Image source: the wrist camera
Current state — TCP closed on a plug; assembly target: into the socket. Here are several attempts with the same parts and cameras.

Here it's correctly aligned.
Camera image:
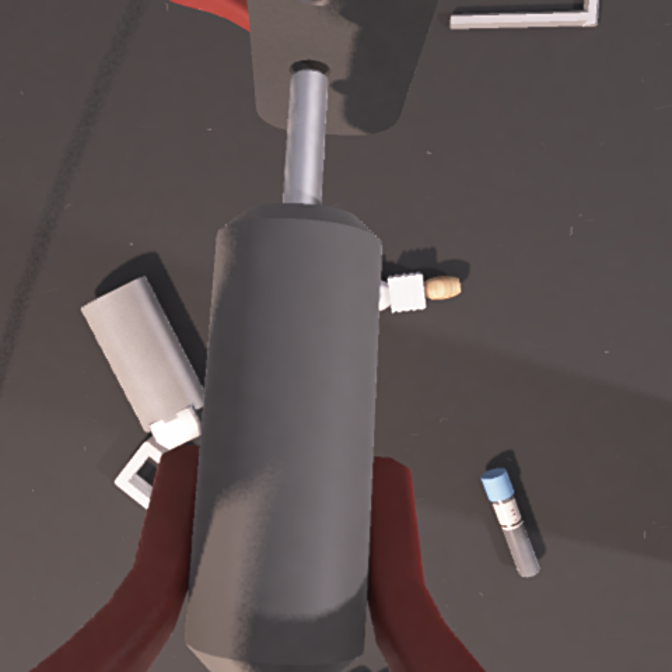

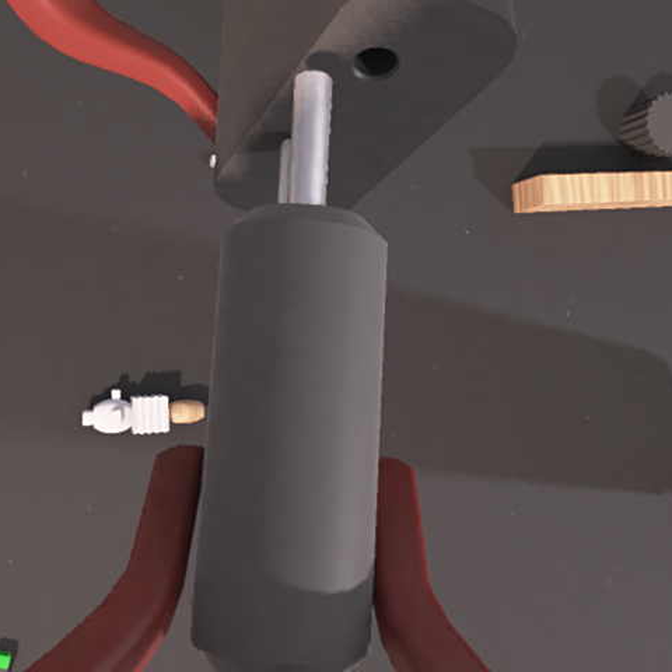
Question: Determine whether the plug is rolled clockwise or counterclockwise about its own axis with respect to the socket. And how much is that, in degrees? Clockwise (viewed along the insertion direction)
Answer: 20° counterclockwise

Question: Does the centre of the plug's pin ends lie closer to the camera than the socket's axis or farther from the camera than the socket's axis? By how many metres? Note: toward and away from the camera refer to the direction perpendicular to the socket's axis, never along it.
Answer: 0.0024 m closer

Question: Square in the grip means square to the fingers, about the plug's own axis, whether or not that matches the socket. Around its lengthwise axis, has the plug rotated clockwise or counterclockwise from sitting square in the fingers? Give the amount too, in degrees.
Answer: 5° clockwise

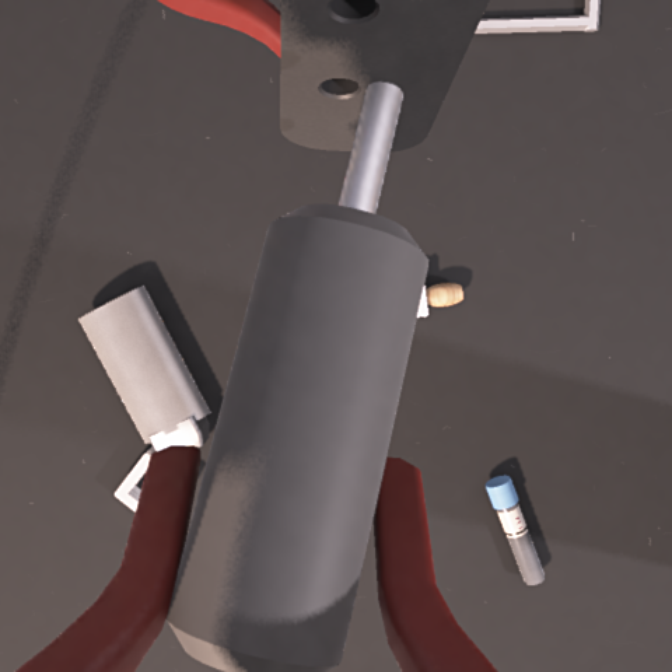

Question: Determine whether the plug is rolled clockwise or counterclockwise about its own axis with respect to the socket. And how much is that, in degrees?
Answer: 1° counterclockwise

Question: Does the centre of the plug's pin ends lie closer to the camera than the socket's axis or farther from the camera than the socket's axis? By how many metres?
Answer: 0.0046 m farther

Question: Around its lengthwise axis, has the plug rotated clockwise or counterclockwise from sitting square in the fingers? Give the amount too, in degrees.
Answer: 0°

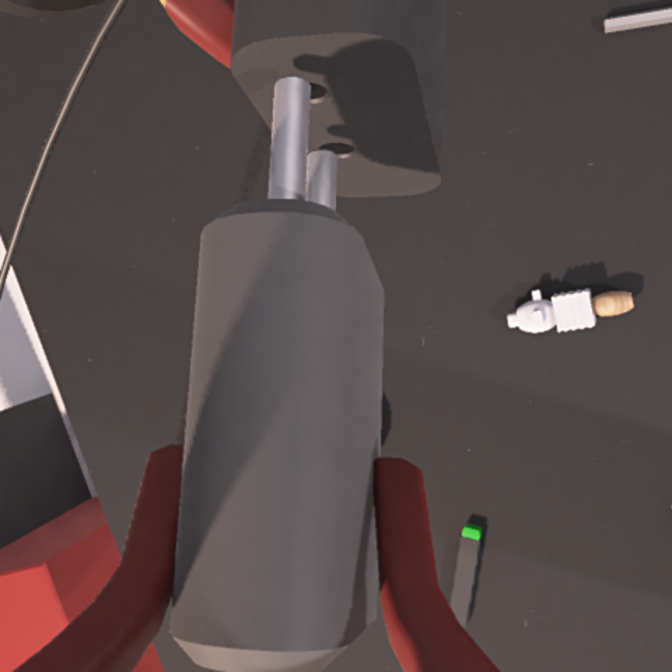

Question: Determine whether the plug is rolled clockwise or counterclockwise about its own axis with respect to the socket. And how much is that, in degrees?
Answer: 2° clockwise

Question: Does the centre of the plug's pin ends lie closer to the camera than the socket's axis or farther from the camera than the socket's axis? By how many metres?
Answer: 0.0083 m closer

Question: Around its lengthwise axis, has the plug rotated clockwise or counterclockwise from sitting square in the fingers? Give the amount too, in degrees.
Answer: 14° counterclockwise

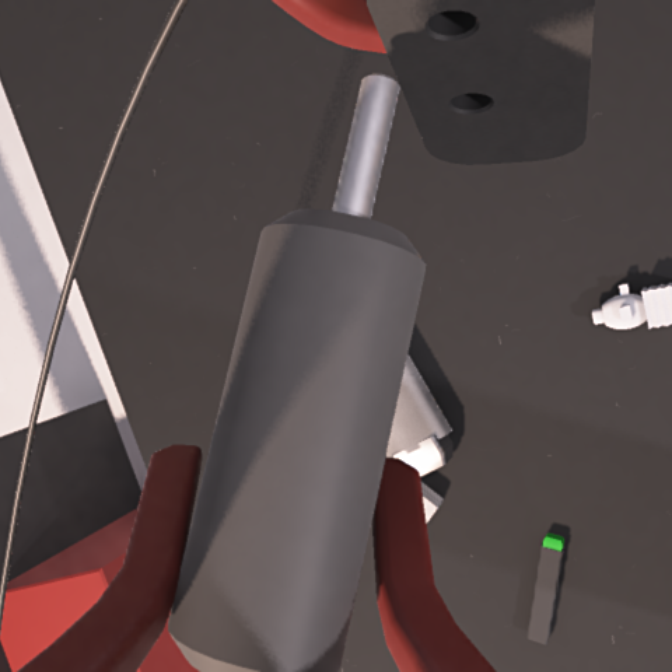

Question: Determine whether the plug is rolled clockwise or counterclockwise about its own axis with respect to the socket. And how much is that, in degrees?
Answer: 20° clockwise

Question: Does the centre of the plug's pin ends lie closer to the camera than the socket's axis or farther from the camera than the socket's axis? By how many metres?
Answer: 0.0018 m farther

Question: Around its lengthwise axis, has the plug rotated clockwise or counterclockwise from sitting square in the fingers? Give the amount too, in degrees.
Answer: 0°

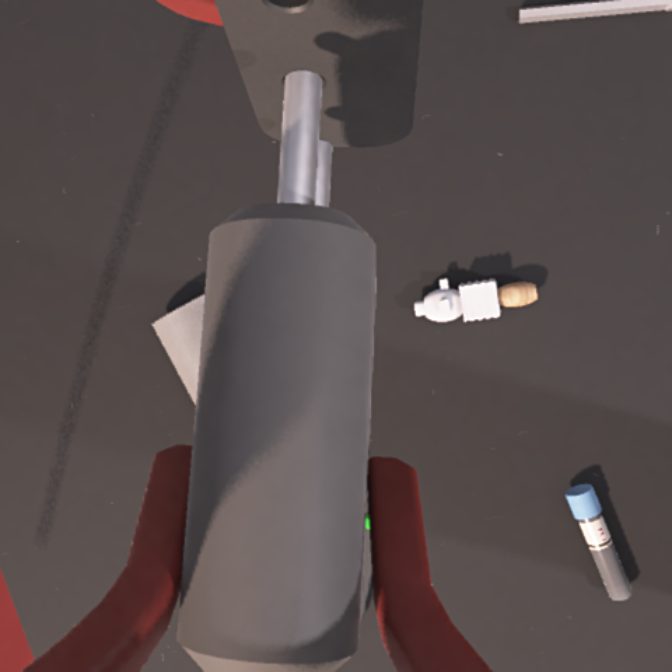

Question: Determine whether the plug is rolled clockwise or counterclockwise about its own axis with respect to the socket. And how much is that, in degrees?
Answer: 0°

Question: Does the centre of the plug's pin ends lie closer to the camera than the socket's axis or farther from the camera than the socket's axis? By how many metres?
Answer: 0.0067 m farther

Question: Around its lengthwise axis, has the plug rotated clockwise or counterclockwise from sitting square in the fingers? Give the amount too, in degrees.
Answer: 7° counterclockwise

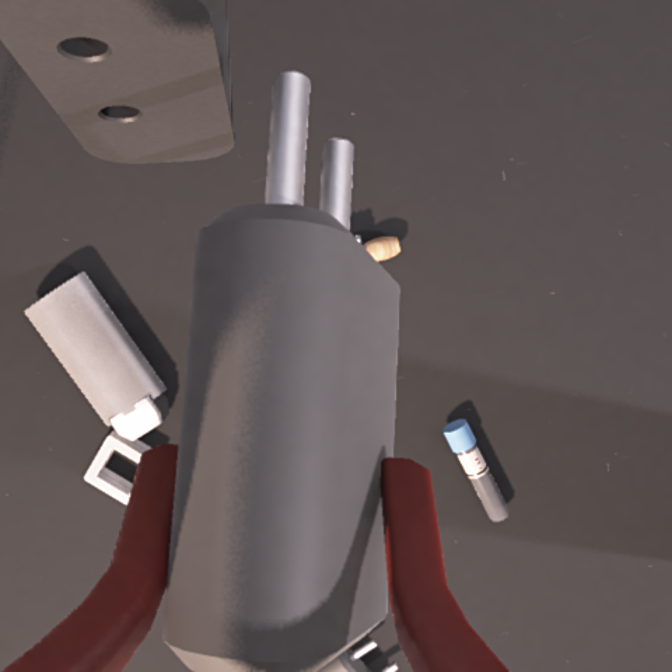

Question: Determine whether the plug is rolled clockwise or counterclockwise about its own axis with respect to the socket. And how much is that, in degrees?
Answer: 21° counterclockwise

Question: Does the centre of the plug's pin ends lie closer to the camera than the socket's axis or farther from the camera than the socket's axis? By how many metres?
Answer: 0.0006 m farther

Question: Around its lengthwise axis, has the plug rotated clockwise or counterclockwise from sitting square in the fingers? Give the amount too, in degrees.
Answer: 21° counterclockwise

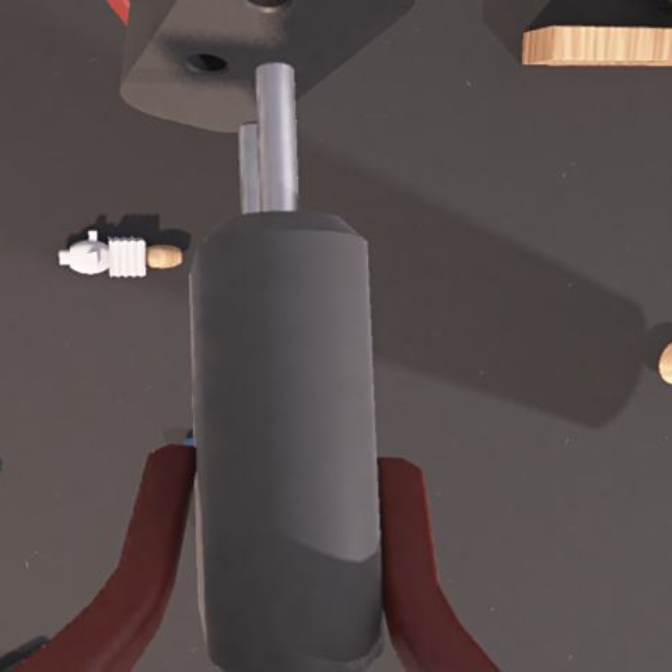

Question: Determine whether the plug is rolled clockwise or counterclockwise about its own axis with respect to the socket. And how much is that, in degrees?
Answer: 17° counterclockwise

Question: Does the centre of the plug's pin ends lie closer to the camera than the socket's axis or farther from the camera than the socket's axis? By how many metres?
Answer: 0.0013 m farther

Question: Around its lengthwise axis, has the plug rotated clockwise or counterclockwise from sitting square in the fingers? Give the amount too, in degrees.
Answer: 10° clockwise
